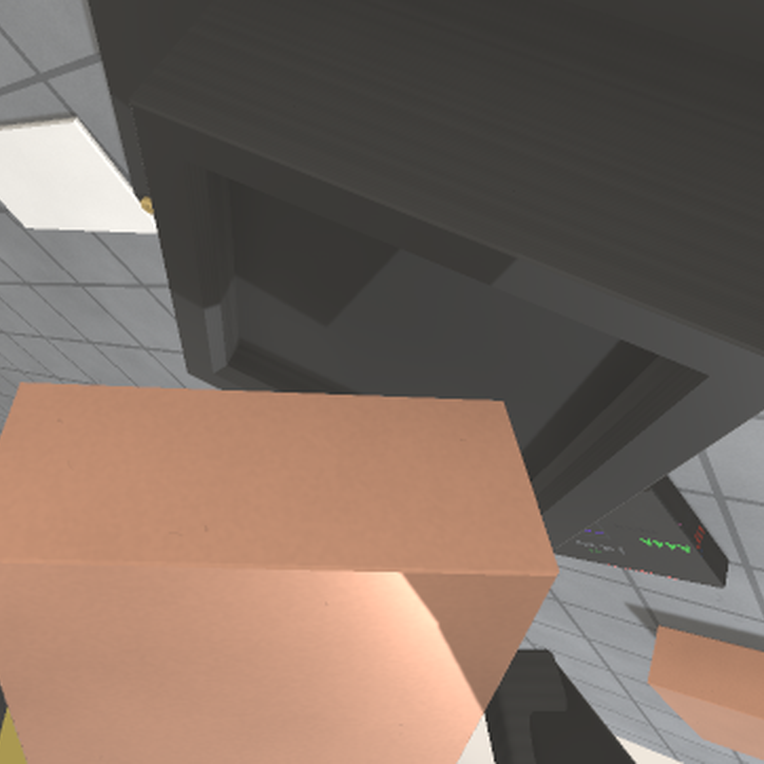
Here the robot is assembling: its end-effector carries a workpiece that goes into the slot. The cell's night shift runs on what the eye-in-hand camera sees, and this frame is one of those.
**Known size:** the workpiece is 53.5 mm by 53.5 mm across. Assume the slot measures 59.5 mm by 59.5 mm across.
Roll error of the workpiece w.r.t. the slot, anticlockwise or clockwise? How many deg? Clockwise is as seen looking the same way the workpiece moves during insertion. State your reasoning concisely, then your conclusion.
Across its leading end, its midline runs from (49, 524) to (453, 535)
Matched to the slot, that would run from (49, 520) to (452, 538)
So it's rolled about 2° anticlockwise
=> 2° anticlockwise
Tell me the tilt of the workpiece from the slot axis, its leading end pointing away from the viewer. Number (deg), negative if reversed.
24
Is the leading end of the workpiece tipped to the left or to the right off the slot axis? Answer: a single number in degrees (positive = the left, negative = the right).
23
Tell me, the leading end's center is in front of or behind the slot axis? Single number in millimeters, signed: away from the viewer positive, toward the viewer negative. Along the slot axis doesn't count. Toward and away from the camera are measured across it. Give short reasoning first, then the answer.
Leading end at (254, 529), slot at (386, 374)
Gap along the axis ≈ 28.5 mm
Pushed straight in, it lands at (342, 355)
Its miss has a component of 2.8 px away from the viewer
Scale that way ≈ 2.87 px/mm
Offset = 2.8 / 2.87 = 1.0 mm
=> 1.0
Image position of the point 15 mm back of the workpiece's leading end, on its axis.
(252, 644)
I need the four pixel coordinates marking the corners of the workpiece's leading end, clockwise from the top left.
(21, 380), (502, 399), (417, 633), (70, 627)
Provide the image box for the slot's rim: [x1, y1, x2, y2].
[197, 175, 681, 517]
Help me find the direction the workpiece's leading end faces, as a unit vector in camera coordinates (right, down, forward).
[-0.02, -0.60, 0.80]
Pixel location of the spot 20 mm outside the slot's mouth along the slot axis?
(330, 495)
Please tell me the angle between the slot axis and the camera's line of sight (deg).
64
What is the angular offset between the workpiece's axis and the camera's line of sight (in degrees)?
57
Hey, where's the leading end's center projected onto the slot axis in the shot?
(303, 554)
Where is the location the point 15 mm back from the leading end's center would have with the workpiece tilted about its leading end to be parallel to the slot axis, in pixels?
(197, 643)
